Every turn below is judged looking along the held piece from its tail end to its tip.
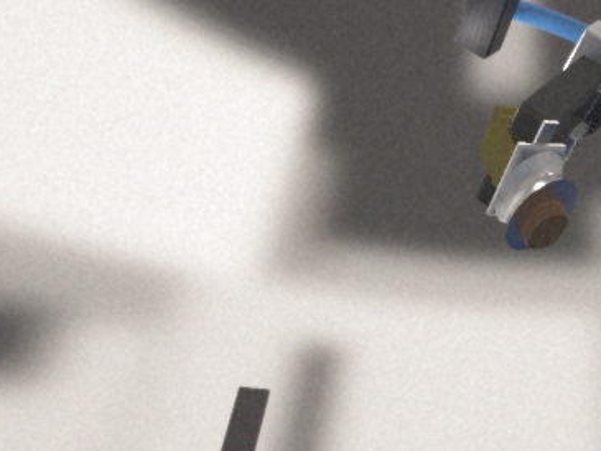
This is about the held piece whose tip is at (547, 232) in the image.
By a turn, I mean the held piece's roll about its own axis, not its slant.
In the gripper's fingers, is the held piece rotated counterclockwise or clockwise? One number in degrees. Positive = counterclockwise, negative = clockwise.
-4
